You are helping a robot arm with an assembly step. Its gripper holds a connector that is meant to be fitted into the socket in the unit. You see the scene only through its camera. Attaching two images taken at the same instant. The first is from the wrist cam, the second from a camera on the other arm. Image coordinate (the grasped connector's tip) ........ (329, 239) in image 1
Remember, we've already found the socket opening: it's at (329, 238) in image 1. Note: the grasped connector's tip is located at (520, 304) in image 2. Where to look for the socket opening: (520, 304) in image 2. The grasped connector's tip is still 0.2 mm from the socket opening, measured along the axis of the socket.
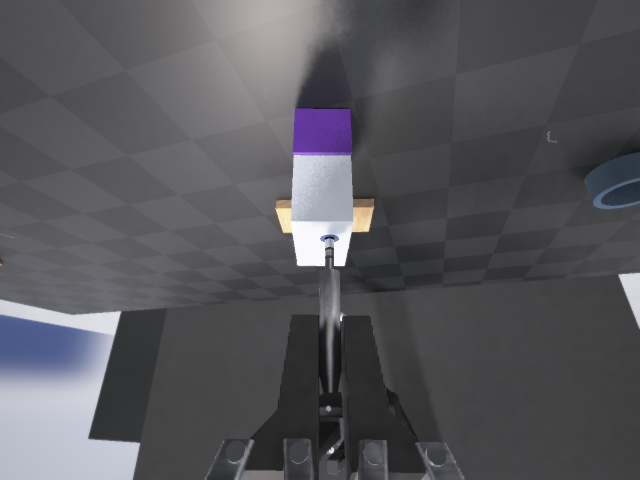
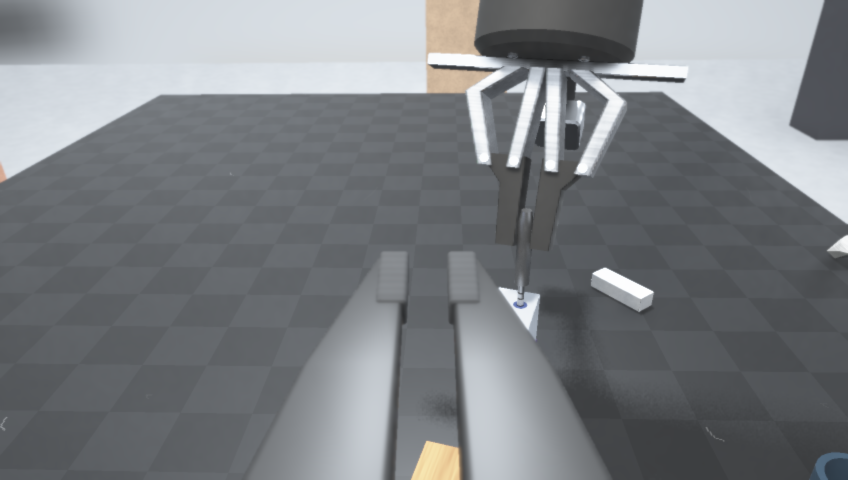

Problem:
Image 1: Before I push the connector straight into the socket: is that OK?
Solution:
Yes. It's lined up and straight, so push it straight in.
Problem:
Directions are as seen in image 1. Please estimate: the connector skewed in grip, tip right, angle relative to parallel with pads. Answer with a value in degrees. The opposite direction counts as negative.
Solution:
0
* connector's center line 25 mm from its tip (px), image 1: (329, 300)
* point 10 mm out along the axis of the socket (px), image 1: (329, 261)
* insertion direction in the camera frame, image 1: [0.01, -0.91, 0.42]
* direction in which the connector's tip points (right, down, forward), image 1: [0.01, -0.91, 0.42]
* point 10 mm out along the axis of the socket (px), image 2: (521, 289)
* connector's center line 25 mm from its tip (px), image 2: (522, 264)
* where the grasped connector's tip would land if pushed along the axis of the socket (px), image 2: (520, 305)
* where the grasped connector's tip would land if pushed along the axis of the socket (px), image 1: (329, 238)
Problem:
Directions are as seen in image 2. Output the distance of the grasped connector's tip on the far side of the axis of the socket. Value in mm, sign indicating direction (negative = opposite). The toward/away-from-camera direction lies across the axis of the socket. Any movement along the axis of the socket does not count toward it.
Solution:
-0.2
